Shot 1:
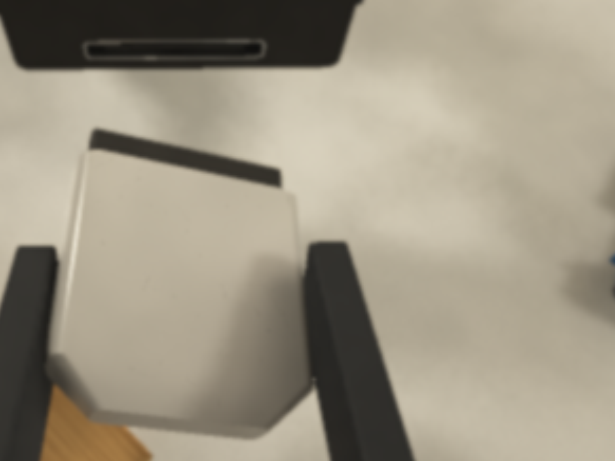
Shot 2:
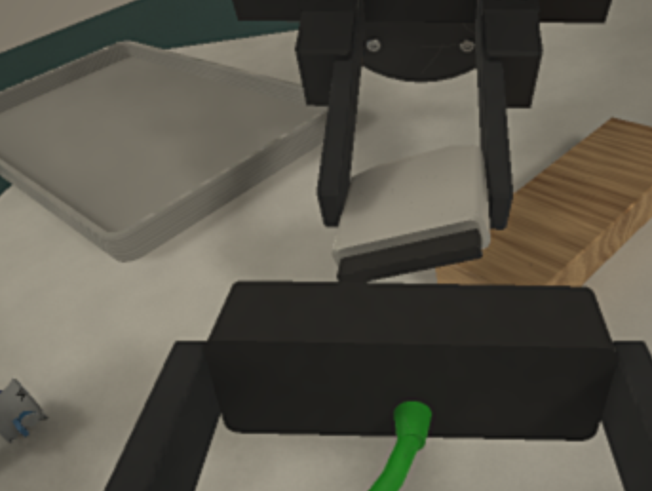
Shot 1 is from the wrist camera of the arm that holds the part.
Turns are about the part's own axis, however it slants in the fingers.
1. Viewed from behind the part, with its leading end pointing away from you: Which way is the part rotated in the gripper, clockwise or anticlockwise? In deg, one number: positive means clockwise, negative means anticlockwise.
18
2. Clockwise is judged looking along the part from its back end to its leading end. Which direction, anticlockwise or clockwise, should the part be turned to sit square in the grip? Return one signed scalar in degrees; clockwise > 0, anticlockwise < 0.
-18
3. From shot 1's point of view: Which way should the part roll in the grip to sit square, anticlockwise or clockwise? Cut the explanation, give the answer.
anticlockwise
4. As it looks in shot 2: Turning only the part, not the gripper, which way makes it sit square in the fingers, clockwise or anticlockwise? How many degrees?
clockwise, 18°
